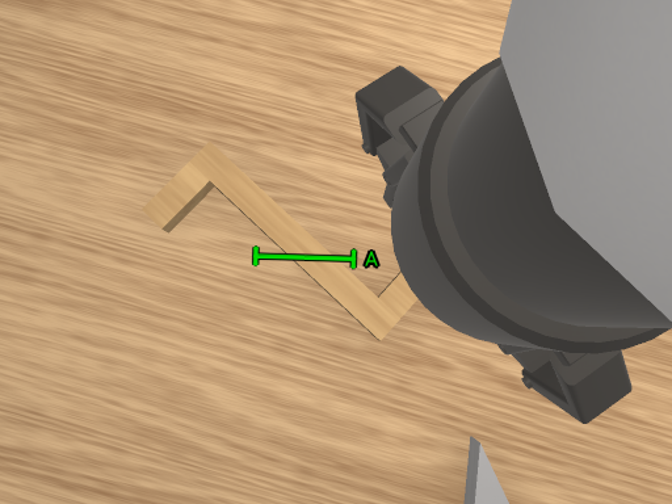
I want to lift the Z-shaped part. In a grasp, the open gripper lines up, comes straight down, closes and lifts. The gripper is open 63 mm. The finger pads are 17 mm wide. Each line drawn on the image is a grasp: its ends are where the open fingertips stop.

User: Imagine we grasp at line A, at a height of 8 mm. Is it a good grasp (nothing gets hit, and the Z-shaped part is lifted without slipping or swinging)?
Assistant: Yes.
